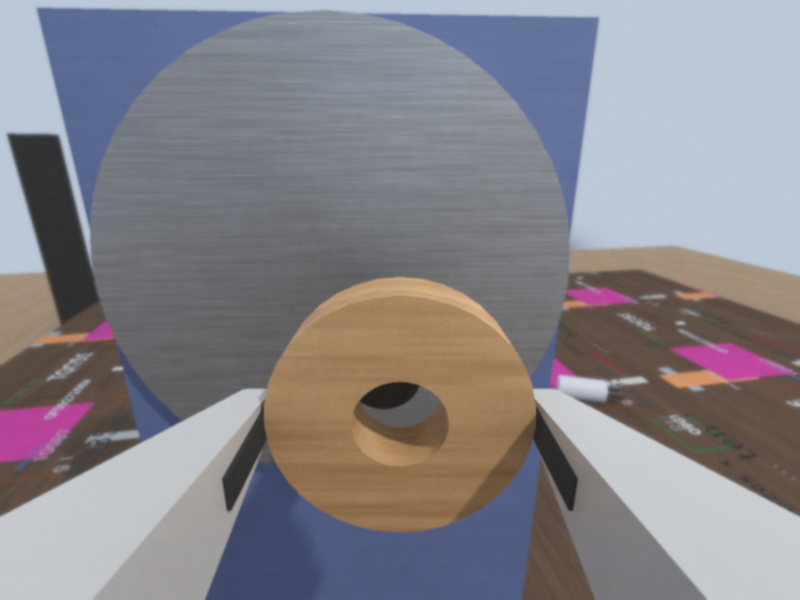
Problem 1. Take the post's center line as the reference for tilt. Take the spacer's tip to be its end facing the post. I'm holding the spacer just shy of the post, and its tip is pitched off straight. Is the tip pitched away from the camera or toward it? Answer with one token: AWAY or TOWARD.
AWAY

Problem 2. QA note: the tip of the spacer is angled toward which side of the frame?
Right

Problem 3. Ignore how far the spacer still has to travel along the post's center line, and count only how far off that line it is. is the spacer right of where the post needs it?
yes

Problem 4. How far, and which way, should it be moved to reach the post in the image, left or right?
3.1 mm left

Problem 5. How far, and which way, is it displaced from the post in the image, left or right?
3.1 mm right
